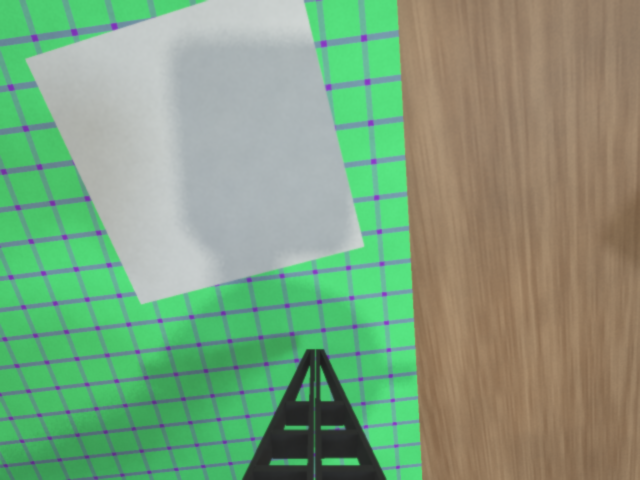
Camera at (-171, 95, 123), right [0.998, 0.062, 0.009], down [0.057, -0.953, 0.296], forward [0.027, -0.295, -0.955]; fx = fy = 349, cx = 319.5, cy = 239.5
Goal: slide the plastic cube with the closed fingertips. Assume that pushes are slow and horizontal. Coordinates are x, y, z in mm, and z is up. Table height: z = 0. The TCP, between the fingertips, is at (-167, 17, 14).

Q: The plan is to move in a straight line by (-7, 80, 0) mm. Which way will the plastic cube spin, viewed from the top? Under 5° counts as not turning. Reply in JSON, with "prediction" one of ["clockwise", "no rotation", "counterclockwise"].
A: {"prediction": "counterclockwise"}
